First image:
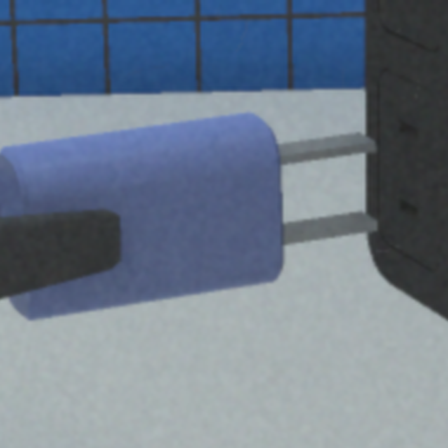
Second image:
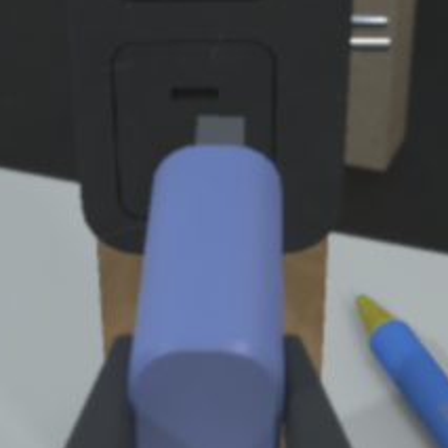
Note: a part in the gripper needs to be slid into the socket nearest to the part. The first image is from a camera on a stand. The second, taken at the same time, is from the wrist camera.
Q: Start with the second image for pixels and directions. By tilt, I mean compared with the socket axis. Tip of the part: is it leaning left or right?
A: Right.
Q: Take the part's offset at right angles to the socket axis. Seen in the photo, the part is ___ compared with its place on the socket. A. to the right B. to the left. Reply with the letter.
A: A
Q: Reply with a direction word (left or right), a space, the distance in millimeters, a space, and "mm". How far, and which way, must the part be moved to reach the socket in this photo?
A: left 3.7 mm
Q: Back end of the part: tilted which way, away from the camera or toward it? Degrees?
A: Away from the camera, 2°
